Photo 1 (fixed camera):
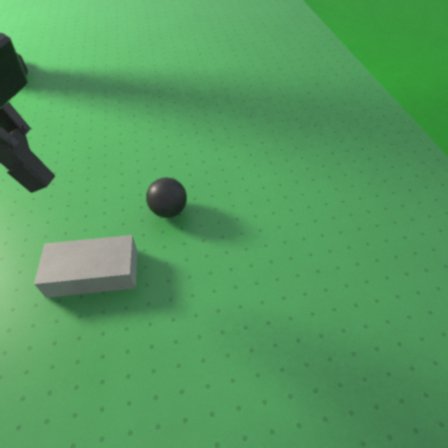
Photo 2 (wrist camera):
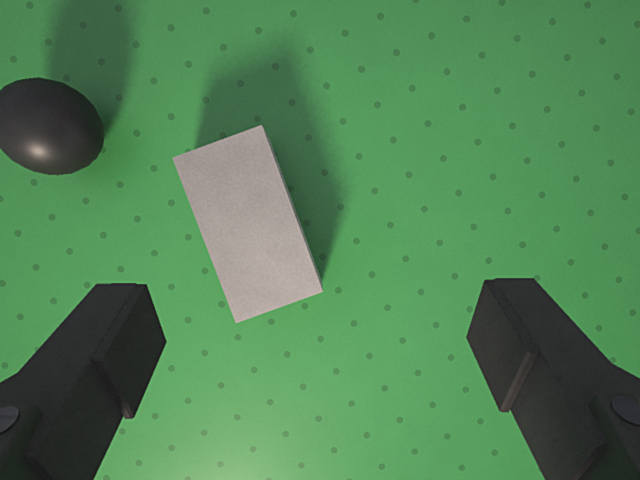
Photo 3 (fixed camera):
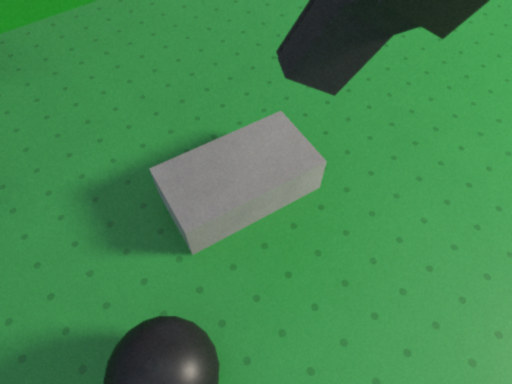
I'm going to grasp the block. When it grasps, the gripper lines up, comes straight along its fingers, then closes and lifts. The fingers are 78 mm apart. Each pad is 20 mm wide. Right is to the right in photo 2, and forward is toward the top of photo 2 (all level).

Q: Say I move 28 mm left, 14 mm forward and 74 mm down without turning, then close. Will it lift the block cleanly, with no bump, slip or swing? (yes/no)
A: yes

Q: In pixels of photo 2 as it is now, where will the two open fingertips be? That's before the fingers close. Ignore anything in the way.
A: (164, 239) and (339, 237)

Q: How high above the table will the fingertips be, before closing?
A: 11 mm
